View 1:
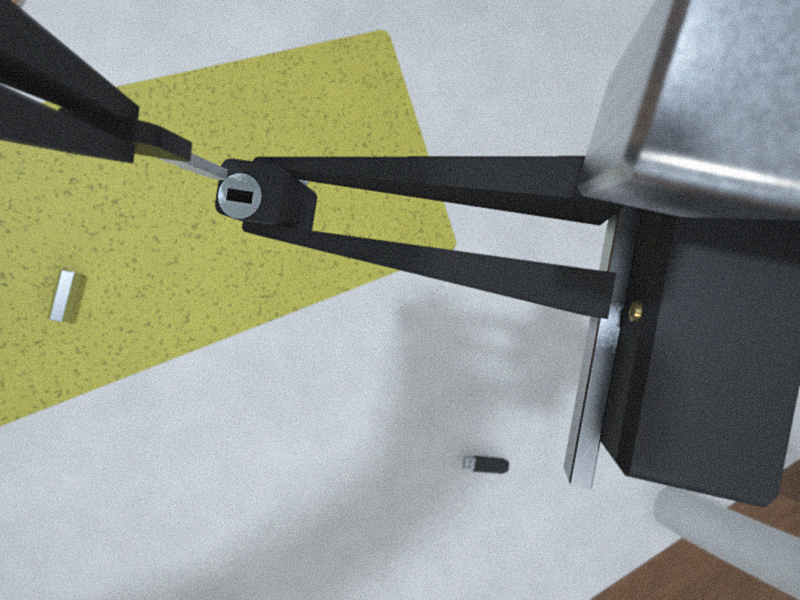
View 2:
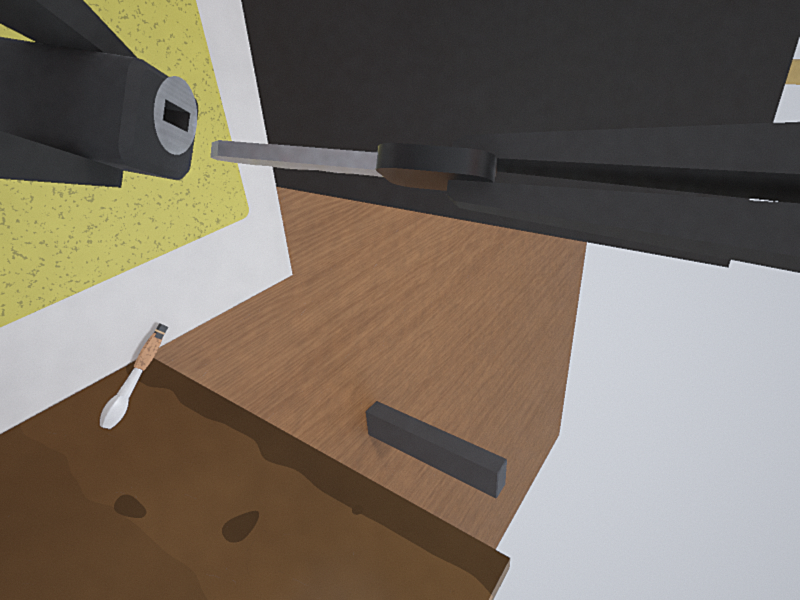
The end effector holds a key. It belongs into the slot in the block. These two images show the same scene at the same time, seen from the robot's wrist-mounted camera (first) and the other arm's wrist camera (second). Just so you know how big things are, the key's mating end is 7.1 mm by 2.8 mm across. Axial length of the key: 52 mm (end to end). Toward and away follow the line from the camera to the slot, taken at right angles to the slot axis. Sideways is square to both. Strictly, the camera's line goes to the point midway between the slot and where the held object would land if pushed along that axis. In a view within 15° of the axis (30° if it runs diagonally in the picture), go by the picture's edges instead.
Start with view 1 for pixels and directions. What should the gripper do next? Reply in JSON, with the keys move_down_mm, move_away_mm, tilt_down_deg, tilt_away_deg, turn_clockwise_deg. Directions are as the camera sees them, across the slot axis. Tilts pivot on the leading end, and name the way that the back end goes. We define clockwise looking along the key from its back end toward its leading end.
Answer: {"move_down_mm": 2.9, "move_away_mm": -5.3, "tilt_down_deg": -2, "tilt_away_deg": 6, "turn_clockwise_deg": 0}
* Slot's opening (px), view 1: (239, 196)
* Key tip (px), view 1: (218, 174)
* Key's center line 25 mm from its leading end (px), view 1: (174, 156)
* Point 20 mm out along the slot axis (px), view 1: (203, 179)
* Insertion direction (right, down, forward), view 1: [0.12, -0.01, 0.99]
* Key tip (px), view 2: (214, 151)
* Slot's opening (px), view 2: (176, 116)
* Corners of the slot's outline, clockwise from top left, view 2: (165, 98), (190, 112), (187, 132), (162, 120)
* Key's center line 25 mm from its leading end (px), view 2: (341, 162)
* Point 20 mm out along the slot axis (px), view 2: (284, 134)
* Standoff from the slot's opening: 5.5 mm
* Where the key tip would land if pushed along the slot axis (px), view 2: (186, 146)
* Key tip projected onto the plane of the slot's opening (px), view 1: (228, 179)
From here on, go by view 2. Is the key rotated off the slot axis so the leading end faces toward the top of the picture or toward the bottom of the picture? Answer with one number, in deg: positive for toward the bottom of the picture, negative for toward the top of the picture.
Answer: 4
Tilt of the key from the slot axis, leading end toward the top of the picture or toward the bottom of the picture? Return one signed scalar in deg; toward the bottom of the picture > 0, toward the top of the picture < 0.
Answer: 4
